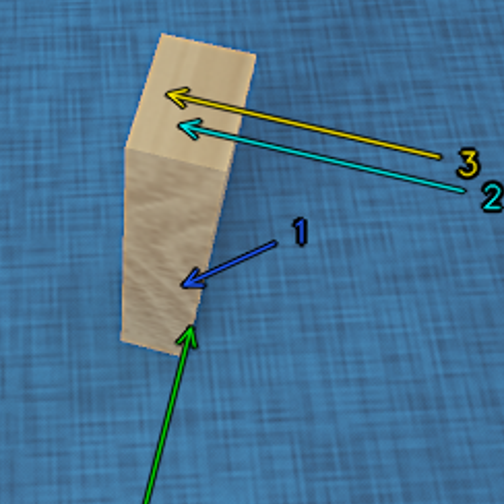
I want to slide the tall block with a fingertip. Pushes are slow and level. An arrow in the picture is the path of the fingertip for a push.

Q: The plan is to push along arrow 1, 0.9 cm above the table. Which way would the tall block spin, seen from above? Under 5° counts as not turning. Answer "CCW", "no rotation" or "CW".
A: CCW
